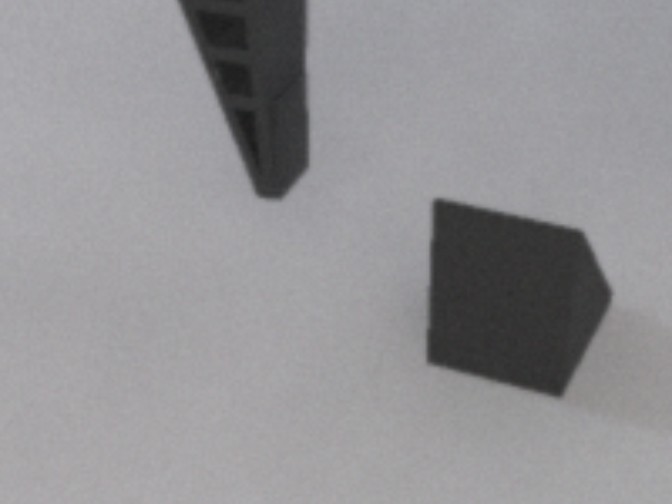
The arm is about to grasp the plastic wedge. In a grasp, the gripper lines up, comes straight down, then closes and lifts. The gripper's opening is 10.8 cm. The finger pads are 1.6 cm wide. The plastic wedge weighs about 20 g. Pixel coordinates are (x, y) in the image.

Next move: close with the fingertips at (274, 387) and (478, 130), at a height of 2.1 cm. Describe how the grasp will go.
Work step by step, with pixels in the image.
Way in: clear.
Between the pads: nothing. They close 0.4 cm to the side of it.
Answer: The fingers miss it, and close on air.
